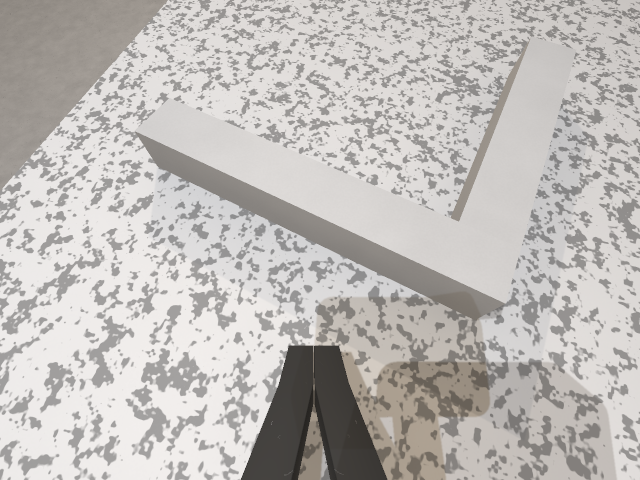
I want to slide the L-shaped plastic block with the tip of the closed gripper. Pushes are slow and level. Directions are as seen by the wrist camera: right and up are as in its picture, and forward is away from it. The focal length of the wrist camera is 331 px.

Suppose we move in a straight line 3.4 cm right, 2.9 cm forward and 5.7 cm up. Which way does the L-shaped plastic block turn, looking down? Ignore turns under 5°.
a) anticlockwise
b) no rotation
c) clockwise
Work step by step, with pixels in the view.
The push goes from (313, 355) to (391, 203).
In the view, it goes mostly up.
The center of mass is at (407, 172).
The push's line passes through the center of mass.
Pushing up, through the center of mass, slides it with almost no turn.
Answer: b
